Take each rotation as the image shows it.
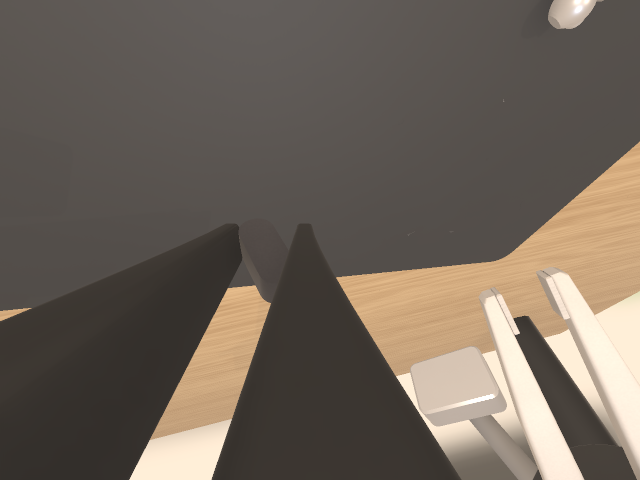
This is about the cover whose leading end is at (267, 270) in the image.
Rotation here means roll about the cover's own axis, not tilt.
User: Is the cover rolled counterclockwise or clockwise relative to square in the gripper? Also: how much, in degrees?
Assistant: counterclockwise, 30.1°
